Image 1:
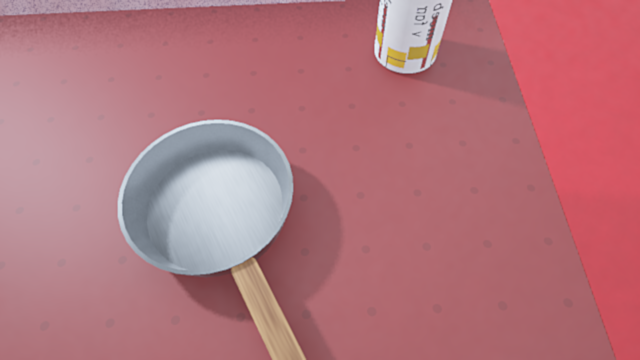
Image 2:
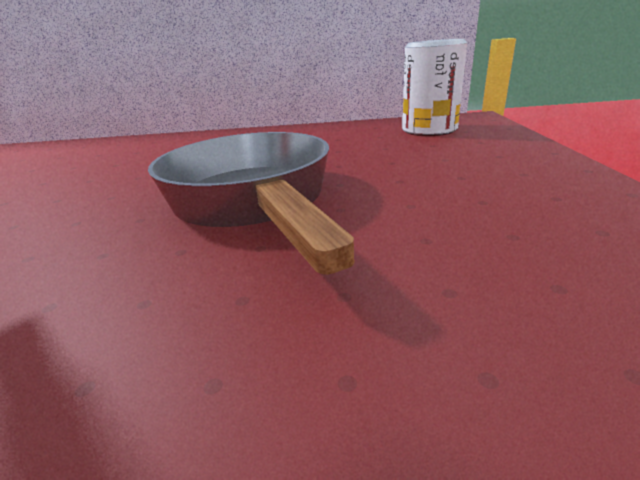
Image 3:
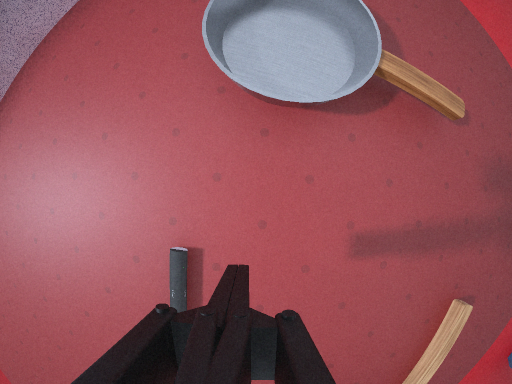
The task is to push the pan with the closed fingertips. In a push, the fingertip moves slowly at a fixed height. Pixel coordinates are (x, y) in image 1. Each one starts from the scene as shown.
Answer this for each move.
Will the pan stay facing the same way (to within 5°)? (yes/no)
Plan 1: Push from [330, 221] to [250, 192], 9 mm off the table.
no
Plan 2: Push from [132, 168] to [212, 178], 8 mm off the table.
no
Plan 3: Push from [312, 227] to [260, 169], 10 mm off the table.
no
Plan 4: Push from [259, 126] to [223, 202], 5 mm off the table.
yes
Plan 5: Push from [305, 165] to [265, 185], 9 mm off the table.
yes
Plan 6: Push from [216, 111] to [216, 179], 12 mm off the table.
yes
